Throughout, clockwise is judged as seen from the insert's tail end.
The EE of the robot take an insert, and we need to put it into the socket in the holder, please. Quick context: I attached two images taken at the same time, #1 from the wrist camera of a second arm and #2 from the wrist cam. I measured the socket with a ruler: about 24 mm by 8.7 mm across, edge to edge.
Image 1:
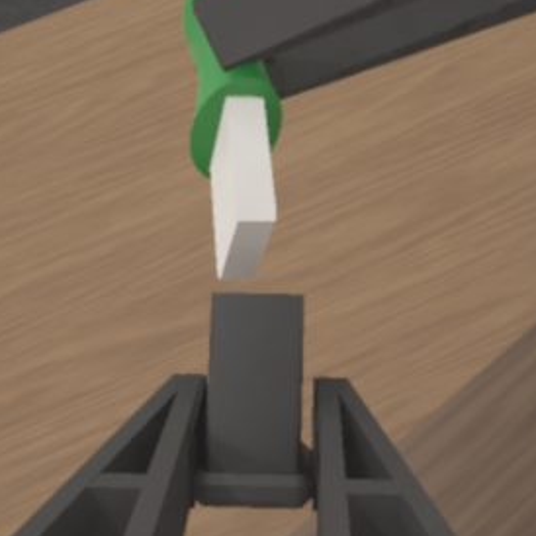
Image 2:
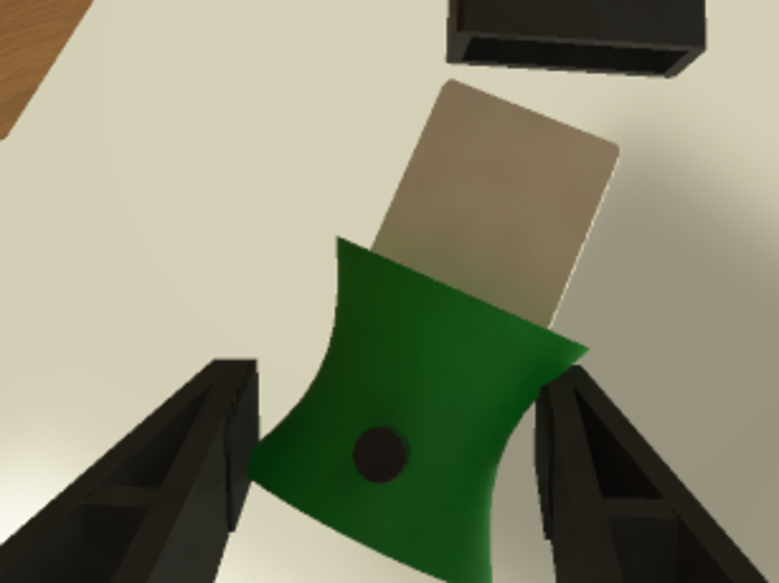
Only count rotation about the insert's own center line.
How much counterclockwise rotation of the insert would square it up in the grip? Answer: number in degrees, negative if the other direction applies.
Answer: -8
